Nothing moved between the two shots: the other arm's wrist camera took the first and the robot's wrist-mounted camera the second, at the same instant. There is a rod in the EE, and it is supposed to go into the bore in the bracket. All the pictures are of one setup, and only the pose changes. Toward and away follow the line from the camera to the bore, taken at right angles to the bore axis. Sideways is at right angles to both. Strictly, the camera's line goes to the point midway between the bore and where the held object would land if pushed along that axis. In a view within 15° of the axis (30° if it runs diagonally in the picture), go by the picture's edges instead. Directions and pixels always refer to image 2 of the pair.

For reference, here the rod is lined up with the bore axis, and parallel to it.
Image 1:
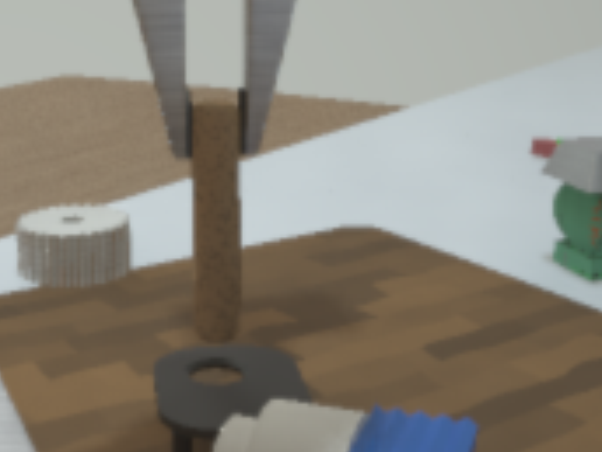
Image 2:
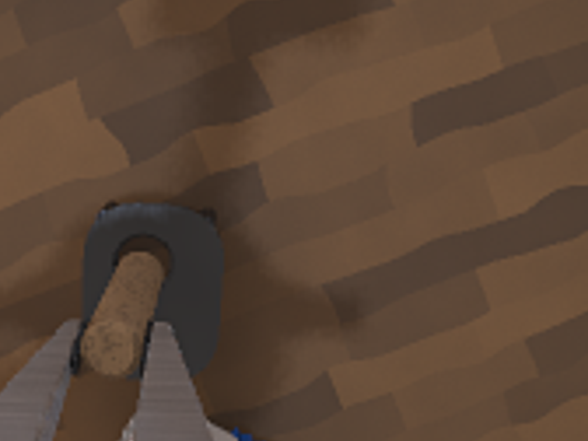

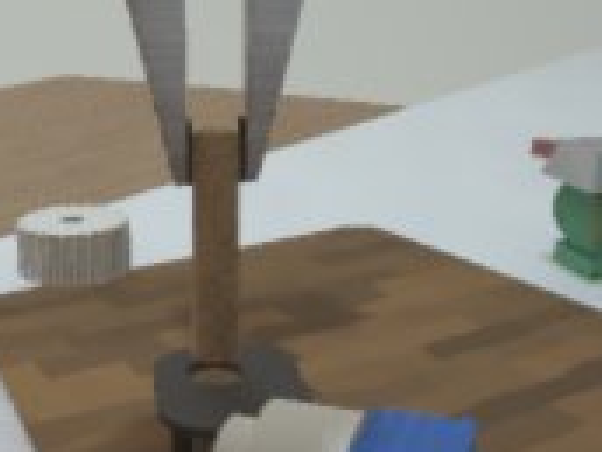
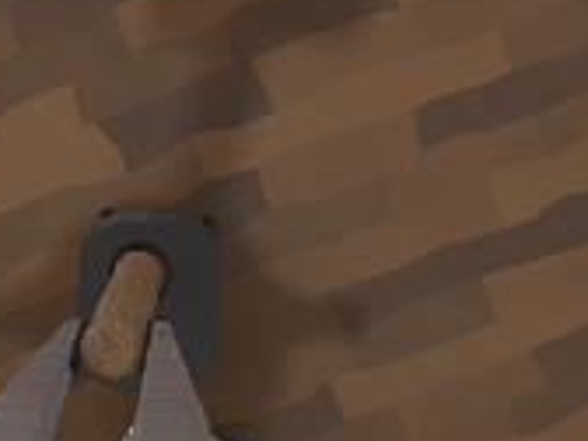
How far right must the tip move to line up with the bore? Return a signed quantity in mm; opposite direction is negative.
0.4
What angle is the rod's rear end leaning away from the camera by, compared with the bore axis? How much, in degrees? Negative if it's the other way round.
0
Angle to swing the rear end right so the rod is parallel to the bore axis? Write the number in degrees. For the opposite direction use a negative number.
0
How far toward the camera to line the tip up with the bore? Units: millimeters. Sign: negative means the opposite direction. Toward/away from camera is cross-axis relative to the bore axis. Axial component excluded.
-0.8
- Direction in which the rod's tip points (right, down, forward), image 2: [-0.01, -0.27, 0.96]
